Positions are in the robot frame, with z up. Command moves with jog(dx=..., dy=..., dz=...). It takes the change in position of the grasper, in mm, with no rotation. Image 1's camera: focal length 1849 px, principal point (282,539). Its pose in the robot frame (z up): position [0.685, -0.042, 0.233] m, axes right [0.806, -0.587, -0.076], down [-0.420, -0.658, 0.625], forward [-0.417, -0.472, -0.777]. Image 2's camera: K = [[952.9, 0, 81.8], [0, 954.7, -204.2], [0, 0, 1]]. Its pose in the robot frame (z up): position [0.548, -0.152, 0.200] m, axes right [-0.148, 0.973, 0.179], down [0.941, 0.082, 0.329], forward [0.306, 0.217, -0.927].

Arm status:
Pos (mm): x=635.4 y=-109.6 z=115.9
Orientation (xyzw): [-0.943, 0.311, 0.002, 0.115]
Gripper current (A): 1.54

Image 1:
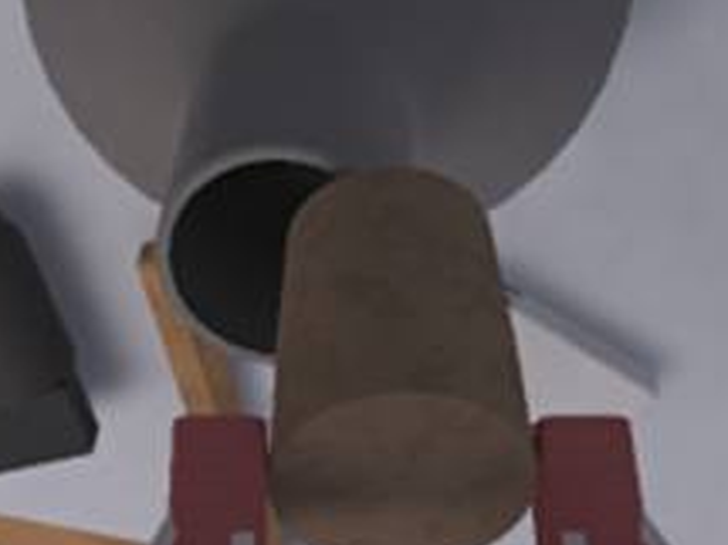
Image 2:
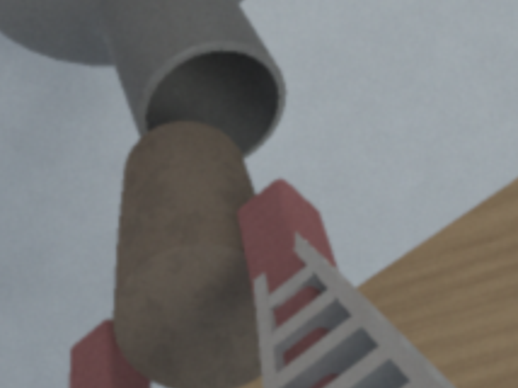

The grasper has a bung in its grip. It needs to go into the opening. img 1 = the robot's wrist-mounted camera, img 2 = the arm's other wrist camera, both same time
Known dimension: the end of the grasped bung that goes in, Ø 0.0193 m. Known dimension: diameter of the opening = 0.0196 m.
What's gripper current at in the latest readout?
1.54 A
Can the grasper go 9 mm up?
jog(dx=0.0, dy=0.0, dz=9.0)
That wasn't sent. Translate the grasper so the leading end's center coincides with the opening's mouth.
jog(dx=-9.5, dy=3.0, dz=-2.1)
